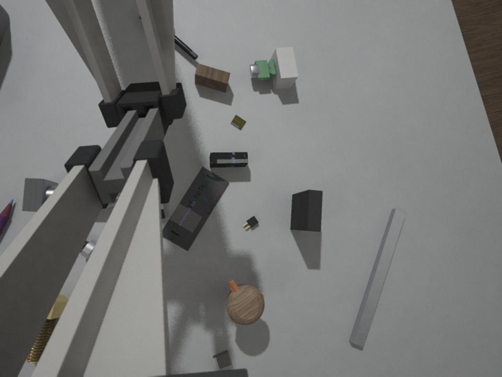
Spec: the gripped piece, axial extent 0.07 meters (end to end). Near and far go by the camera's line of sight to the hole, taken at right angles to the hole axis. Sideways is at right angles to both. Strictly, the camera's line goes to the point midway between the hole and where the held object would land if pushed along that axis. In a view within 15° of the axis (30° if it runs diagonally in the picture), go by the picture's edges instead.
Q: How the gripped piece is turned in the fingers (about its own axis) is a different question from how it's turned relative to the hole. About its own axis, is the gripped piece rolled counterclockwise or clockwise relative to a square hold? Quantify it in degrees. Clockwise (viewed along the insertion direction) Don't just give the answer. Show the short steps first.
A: Across its leading end, its midline runs from [133, 124] to [160, 122]
Square in the fingers, that would run from [133, 124] to [160, 122]
So it's rolled about 0°
So: 0°
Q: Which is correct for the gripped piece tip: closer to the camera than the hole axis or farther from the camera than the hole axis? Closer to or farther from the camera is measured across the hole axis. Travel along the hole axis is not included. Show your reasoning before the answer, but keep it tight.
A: Leading end at [147, 123], hole at [141, 121]
Gap along the axis ≈ 3.3 mm
Pushed straight in, it lands at [148, 121]
Its miss has a component of 3.8 px closer to the camera
Scale that way ≈ 1.45 px/mm
Offset = 3.8 / 1.45 = 2.6 mm
So: Closer
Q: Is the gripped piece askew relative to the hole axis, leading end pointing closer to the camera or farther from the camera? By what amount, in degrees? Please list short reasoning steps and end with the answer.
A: If it were straight, the gripped piece would be seen about 27° from end-on
It's seen about 25° from end-on
Its rear end leans 27 - 25 = 2° closer to the camera, so its leading end points farther from the camera
So: Farther, 2°
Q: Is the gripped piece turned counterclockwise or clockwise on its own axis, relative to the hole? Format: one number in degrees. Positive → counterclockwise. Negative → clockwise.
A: +1
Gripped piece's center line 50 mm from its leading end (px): [127, 163]
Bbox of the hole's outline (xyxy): [123, 106, 158, 135]
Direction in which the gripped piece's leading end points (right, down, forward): [-0.08, -0.55, 0.83]
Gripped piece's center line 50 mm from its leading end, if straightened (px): [124, 165]
